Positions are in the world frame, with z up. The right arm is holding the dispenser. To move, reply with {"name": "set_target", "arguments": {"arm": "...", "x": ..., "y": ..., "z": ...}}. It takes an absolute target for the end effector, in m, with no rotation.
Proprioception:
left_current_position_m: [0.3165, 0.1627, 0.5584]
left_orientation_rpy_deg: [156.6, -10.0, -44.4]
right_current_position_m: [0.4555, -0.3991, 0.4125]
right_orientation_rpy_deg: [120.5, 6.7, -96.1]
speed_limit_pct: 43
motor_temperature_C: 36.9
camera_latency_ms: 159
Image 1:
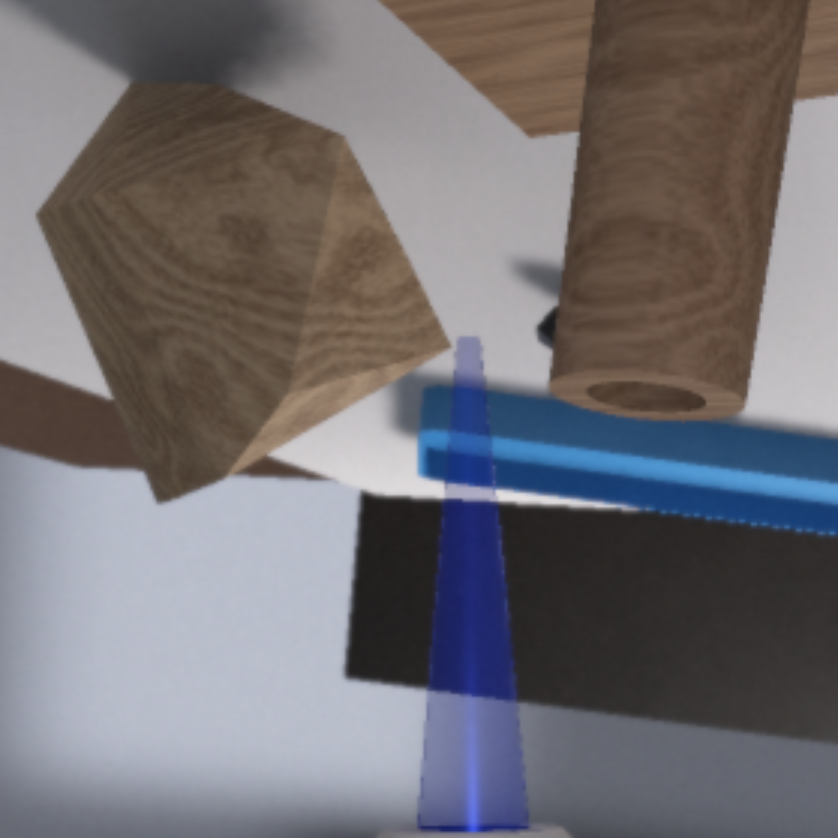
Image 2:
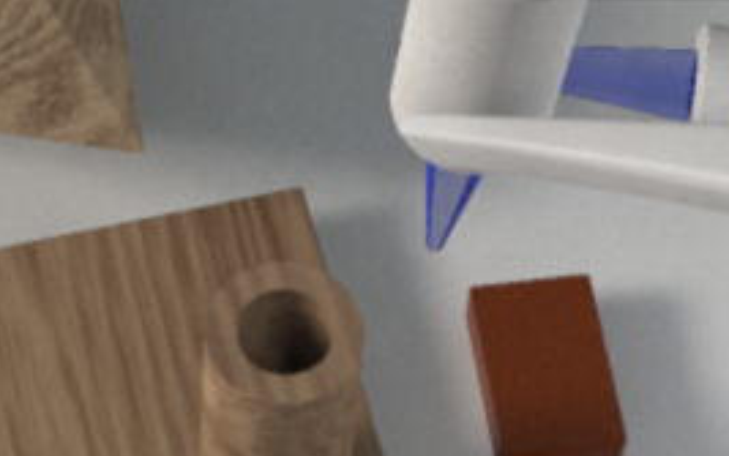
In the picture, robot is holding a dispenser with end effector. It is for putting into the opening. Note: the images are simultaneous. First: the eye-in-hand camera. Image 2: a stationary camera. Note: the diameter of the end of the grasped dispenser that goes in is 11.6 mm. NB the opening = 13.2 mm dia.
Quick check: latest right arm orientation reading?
[120.5, 6.7, -96.1]

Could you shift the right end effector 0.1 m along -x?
{"name": "set_target", "arguments": {"arm": "right", "x": 0.3555, "y": -0.3991, "z": 0.4125}}
